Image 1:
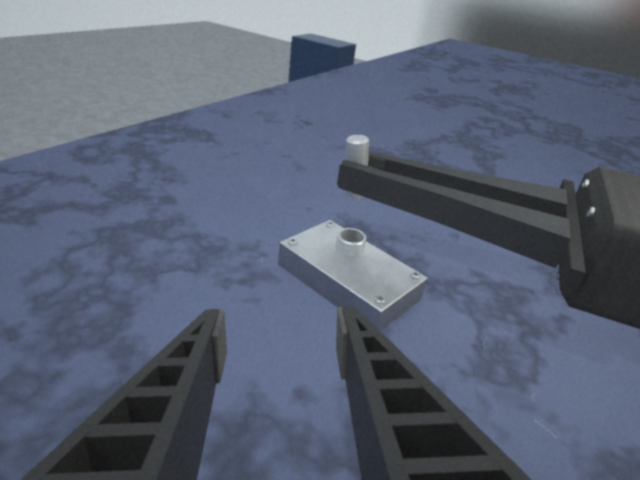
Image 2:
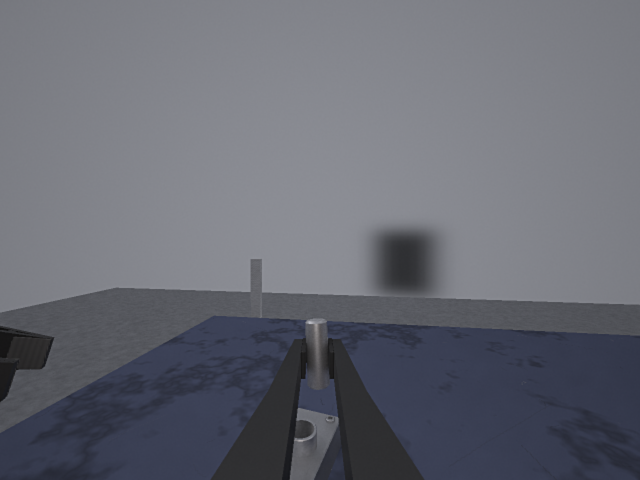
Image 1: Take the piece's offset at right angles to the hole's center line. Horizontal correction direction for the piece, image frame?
right
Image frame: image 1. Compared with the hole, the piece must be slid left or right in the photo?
Right
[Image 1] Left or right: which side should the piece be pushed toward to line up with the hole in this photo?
right
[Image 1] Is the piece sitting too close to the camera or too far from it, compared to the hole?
Too far
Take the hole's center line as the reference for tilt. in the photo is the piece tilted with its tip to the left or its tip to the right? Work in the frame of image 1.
right
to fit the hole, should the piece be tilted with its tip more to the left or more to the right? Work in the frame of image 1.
left
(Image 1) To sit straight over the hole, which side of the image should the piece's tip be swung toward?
Left
